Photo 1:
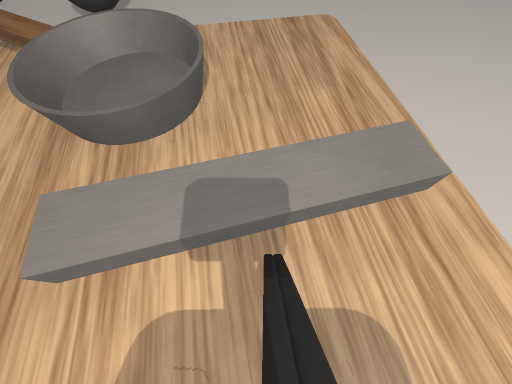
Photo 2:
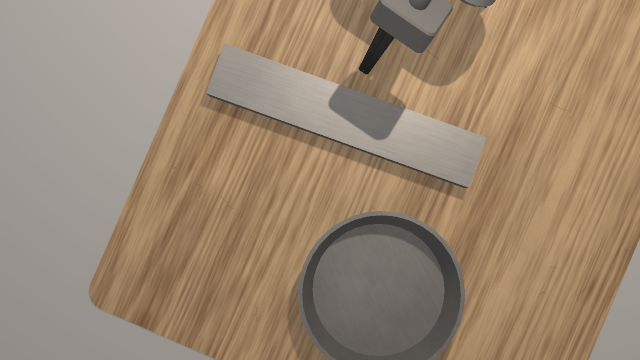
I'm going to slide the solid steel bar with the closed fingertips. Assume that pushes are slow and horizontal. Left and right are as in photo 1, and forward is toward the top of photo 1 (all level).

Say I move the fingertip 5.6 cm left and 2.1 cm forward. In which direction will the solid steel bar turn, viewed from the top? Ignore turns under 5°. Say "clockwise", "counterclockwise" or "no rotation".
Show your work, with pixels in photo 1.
The push goes from (272, 259) to (171, 220).
In photo 1, it goes mostly left.
The center of mass is at (254, 191).
The push's line passes below the center of mass.
Pushing left, below the center of mass, turns it clockwise.
Answer: clockwise

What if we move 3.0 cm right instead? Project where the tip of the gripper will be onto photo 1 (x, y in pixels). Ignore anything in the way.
(330, 259)
